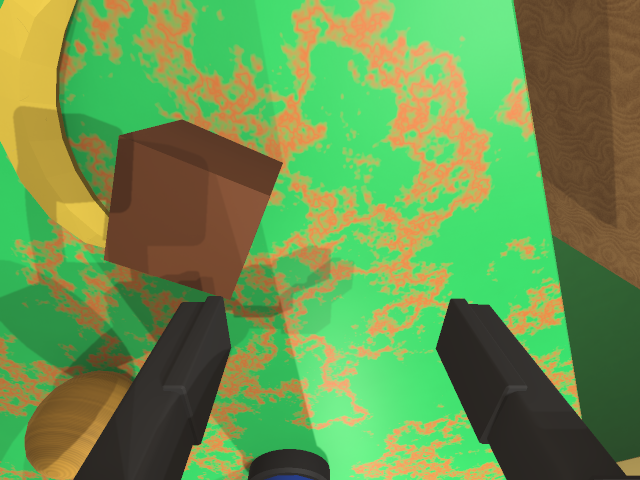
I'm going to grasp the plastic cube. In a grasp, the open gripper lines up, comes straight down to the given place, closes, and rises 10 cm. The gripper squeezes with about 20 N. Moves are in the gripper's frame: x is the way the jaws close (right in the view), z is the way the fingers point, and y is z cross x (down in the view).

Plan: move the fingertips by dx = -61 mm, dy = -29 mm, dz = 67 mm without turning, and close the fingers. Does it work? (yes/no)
yes

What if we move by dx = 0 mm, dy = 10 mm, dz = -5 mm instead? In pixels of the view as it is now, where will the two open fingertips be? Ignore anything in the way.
(227, 353) and (441, 353)

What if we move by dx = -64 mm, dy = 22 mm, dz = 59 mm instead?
(147, 278) and (289, 280)

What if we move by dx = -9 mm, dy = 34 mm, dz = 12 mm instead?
(223, 359) and (397, 360)
